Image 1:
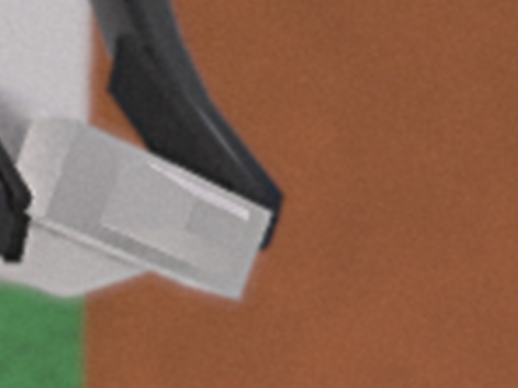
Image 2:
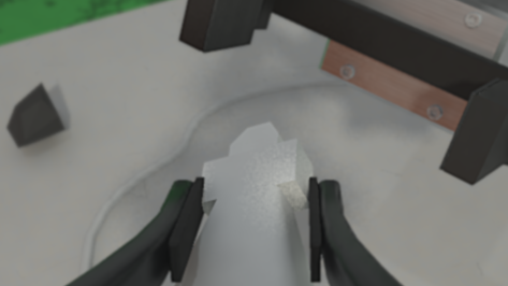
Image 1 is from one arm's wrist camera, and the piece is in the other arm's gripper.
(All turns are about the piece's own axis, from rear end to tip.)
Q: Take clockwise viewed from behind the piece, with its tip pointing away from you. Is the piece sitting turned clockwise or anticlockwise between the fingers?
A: Anticlockwise
